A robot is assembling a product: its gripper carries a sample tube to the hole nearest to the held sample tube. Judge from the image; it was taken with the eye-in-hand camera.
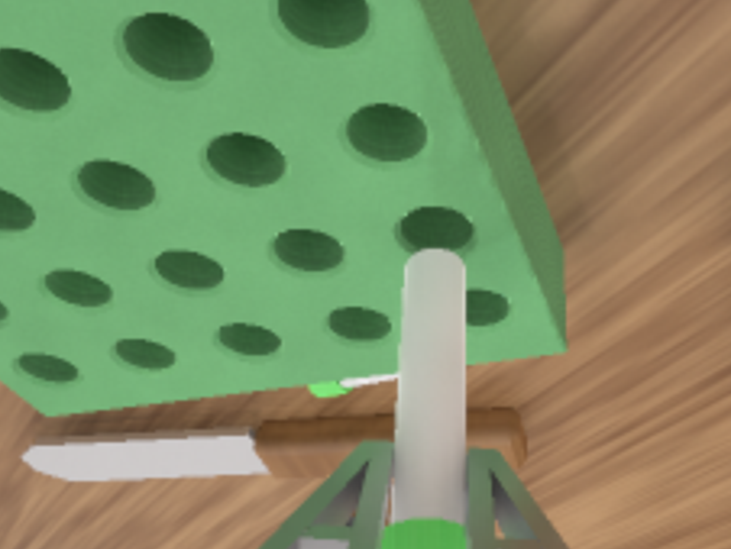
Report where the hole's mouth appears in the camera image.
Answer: (436, 234)
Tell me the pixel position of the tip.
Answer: (435, 265)
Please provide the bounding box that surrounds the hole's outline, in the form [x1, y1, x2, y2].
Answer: [399, 210, 473, 256]
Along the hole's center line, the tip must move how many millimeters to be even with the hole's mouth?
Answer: 3.1 mm
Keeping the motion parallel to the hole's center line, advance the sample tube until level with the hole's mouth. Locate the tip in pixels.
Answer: (436, 249)
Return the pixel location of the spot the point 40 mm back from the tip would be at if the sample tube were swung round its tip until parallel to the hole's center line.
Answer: (414, 517)
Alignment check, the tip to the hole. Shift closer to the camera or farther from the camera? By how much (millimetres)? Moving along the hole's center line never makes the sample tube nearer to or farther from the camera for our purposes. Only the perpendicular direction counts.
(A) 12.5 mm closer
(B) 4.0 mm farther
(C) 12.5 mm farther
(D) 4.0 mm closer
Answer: D
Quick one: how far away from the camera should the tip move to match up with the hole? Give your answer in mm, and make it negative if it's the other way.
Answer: -4.0
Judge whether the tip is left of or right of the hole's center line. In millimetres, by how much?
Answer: Right, 0.3 mm
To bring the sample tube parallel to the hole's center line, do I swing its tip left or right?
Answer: Right
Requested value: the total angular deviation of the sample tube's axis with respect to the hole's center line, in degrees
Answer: 3 degrees
